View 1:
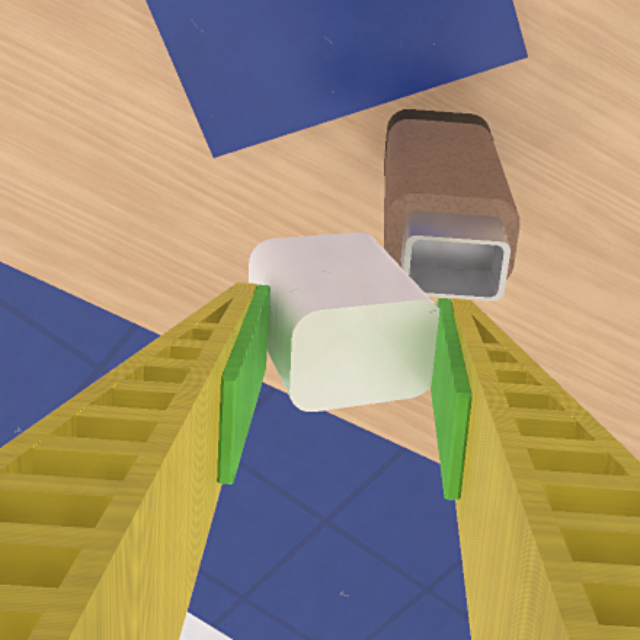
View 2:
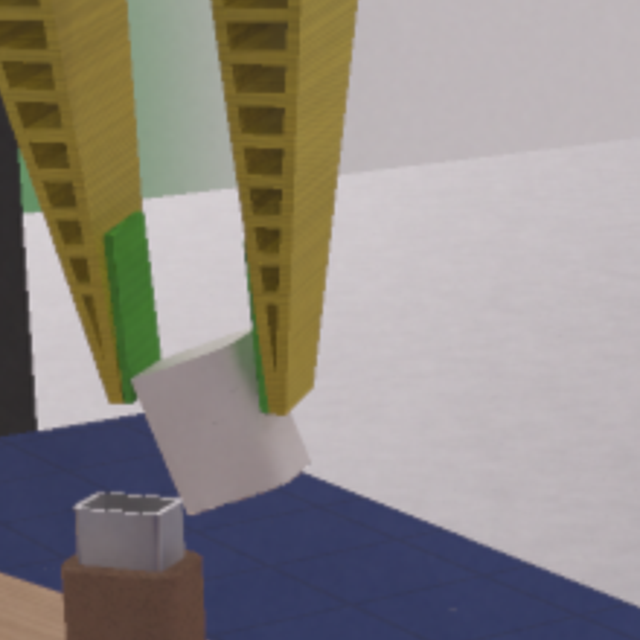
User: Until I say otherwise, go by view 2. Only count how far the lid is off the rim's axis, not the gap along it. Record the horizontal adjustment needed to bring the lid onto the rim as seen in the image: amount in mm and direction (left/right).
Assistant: 27.9 mm left
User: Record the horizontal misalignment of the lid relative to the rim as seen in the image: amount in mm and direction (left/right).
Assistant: 27.9 mm right
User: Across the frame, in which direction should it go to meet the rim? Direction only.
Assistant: left
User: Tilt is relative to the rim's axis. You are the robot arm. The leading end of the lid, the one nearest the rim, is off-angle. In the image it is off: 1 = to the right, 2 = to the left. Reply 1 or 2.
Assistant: 1
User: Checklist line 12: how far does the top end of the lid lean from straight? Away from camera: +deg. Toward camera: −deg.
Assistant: 6.3°
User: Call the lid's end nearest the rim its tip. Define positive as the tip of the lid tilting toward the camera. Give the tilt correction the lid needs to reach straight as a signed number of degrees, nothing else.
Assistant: -6.3
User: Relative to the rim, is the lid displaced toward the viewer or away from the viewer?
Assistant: Toward the viewer
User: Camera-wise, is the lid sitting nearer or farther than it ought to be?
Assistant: nearer
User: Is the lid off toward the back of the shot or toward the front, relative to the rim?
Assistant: Toward the front
